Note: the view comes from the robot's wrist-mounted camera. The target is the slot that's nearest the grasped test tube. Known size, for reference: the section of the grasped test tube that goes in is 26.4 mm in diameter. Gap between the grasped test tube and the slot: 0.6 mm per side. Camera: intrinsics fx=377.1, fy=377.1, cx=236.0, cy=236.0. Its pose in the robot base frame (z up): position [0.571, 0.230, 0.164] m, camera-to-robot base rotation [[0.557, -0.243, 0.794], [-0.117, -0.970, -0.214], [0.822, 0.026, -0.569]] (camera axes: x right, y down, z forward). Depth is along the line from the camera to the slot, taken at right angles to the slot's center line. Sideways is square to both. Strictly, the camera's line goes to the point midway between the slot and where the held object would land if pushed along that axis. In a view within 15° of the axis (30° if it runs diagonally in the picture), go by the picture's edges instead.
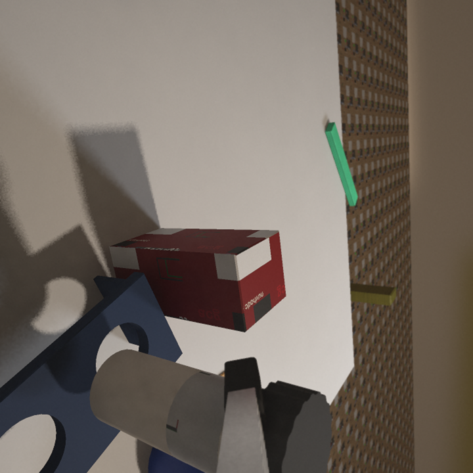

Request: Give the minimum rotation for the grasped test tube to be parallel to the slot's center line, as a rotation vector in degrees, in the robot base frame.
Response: [0, 0, 0]
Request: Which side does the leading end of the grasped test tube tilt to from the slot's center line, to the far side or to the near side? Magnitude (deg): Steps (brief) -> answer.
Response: Leading end at (119, 384)
50 mm back along its center line: (225, 425)
If it were straight, that would be at (225, 425)
The difference has a component of 0.0 px to the near side
At about 1.72 px/mm, that's 0.0 / 1.72 = 0.0 mm
Its tail end leans asin(0.0 / 50) = 0° that way
Final answer: 0 degrees
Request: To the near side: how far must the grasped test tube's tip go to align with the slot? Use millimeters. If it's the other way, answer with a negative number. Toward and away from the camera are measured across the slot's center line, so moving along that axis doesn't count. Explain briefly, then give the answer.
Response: Leading end at (119, 384), slot at (124, 355)
Gap along the axis ≈ 13.5 mm
Pushed straight in, it lands at (97, 376)
Its miss has a component of 16.5 px to the near side
Scale that way ≈ 1.86 px/mm
Offset = 16.5 / 1.86 = 8.9 mm
Final answer: -8.9
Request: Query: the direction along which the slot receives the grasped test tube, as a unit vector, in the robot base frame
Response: [0.00, 0.00, -1.00]
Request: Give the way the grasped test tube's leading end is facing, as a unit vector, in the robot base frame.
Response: [0.00, 0.00, -1.00]
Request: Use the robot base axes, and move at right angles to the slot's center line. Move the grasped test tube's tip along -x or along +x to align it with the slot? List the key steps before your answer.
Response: Move toward the bottom of the picture ≈ -10.8 mm, along [-0.69, -0.72, 0.00]
Move to the far side ≈ 8.9 mm, along [0.72, -0.69, 0.00]
x: -10.8 × -0.69 + 8.9 × 0.72 = 13.9 mm
Final answer: +x
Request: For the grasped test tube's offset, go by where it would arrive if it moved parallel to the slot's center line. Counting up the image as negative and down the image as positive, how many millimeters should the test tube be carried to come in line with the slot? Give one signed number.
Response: -10.8 mm
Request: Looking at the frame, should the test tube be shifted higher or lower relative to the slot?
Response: Higher
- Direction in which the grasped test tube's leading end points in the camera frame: [-0.82, -0.03, 0.57]
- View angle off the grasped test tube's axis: 43 degrees
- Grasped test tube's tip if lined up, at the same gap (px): (145, 362)
